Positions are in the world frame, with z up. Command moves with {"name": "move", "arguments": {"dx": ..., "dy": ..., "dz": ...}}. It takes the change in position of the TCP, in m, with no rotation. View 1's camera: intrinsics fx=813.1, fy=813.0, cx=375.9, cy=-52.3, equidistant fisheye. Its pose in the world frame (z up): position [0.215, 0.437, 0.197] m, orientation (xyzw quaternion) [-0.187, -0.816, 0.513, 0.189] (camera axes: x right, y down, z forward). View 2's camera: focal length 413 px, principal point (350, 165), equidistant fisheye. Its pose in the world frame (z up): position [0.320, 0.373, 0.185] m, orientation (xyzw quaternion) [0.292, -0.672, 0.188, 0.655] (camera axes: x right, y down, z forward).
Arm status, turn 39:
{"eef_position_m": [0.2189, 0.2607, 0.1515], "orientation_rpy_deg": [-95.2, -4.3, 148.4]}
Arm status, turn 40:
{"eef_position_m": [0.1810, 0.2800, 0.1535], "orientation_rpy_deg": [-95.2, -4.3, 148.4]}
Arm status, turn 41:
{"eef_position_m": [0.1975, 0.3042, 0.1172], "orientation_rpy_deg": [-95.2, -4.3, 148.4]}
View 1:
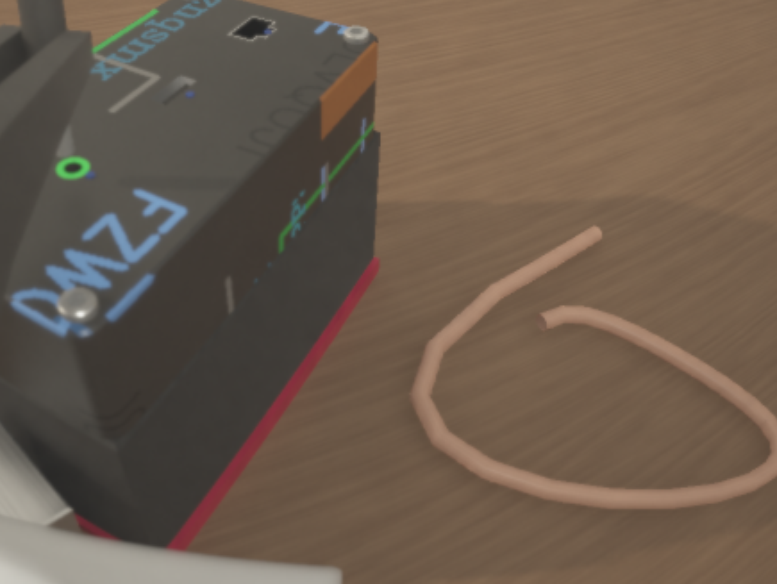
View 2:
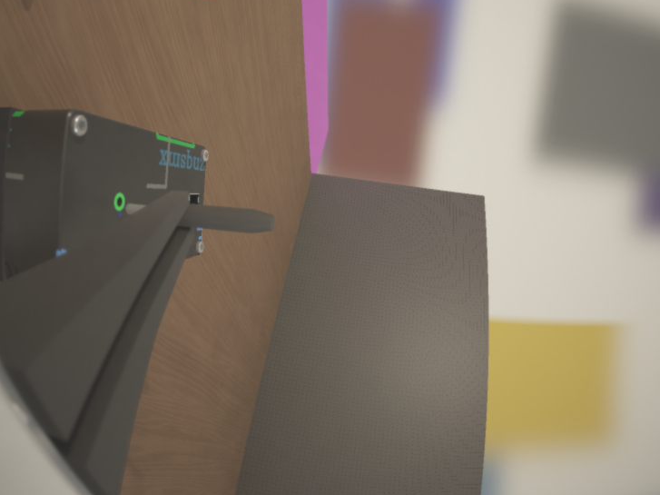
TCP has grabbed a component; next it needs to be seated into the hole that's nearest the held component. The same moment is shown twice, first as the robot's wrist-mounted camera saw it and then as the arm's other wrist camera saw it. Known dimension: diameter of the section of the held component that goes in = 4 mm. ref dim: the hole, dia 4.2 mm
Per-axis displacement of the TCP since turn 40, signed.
[0.0165, 0.0242, -0.0363]

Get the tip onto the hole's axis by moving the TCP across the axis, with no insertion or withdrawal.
{"name": "move", "arguments": {"dx": -0.0014, "dy": -0.0036, "dz": -0.0002}}
